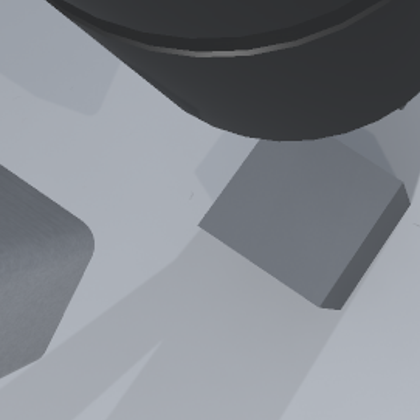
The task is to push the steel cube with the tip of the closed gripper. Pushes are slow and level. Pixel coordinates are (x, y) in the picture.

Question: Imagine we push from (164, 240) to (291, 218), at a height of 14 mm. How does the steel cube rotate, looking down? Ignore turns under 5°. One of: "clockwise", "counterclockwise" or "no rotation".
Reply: no rotation
